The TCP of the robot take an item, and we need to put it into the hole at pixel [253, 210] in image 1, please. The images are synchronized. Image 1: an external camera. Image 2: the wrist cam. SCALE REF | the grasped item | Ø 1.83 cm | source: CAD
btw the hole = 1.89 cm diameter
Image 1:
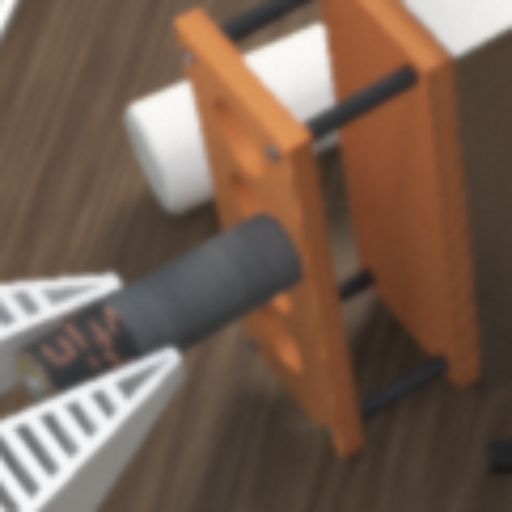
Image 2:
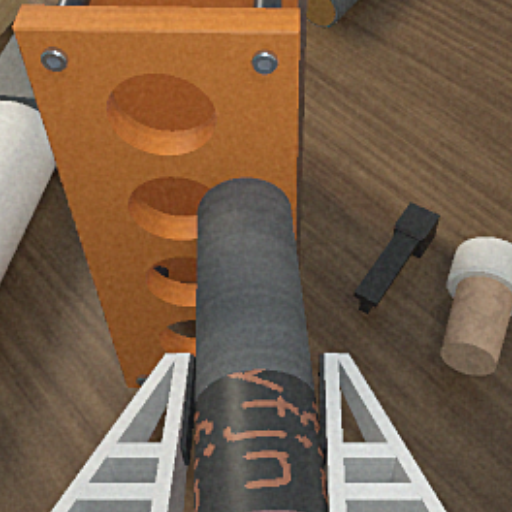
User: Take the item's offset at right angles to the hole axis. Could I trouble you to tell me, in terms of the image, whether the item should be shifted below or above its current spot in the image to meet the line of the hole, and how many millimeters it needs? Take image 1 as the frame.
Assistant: Above, 10.1 mm

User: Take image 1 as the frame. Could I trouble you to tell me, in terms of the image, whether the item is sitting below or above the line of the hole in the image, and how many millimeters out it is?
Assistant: Below, 10.1 mm

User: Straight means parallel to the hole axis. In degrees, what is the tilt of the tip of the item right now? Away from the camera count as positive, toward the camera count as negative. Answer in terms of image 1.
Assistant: +9°

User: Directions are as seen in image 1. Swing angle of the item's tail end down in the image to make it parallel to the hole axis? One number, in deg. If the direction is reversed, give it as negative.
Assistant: 0

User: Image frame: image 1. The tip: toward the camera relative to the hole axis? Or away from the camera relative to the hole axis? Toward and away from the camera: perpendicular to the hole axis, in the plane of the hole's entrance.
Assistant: toward

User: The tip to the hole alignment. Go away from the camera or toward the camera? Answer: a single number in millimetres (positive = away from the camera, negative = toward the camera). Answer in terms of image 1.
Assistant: 8.9
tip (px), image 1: (279, 247)
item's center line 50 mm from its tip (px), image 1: (95, 354)
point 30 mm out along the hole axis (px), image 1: (140, 274)
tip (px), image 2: (244, 212)
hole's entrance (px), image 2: (176, 209)
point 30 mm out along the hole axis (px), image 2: (157, 343)
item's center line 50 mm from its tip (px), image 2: (258, 443)
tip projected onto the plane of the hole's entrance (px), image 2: (244, 206)
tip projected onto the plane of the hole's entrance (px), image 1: (284, 244)

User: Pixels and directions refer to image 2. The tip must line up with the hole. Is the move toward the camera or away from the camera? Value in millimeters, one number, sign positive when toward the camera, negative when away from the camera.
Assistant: -2.9

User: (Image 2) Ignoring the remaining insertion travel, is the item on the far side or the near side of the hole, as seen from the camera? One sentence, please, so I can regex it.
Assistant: It is on the near side.
